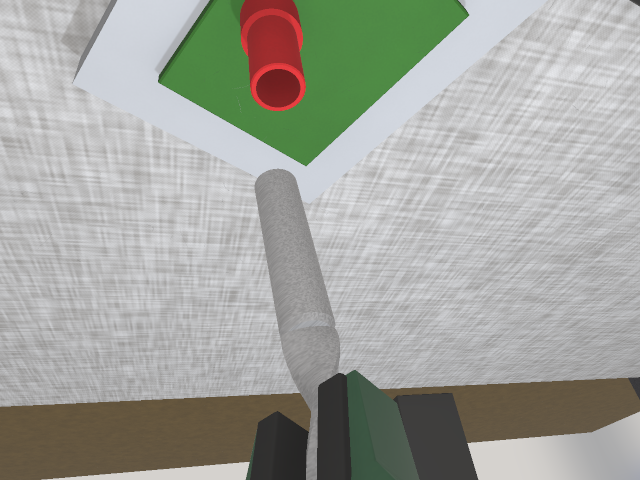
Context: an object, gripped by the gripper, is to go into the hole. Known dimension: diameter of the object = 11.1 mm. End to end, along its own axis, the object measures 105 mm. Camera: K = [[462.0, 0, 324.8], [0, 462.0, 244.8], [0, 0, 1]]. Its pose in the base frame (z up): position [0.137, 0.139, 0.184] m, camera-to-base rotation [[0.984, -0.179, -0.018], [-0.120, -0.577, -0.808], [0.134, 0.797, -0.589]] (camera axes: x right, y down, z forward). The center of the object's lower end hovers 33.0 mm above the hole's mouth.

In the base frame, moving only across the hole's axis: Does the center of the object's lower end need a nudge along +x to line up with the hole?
Yes
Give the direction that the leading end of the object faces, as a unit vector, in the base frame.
[-0.09, -0.11, -0.99]
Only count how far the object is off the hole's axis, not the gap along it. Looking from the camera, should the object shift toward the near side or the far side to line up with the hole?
Near side
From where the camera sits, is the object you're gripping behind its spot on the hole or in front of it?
Behind
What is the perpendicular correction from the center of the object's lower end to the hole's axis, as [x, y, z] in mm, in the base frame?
[4.4, 5.1, 0.0]
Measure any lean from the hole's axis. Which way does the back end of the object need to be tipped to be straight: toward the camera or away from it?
The back end needs to be tipped away from the camera.
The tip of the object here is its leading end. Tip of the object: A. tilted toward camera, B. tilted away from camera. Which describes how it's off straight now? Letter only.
B
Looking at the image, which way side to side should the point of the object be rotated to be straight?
Right
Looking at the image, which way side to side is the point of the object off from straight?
Left
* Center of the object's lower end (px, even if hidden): (275, 183)
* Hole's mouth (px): (278, 88)
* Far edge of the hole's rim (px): (280, 107)
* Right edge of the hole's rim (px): (300, 87)
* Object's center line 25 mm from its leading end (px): (290, 251)
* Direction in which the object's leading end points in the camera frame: [-0.21, -0.71, 0.67]
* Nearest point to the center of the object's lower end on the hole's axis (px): (288, 166)
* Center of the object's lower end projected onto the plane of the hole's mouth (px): (267, 105)
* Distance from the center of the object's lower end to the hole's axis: 6.8 mm
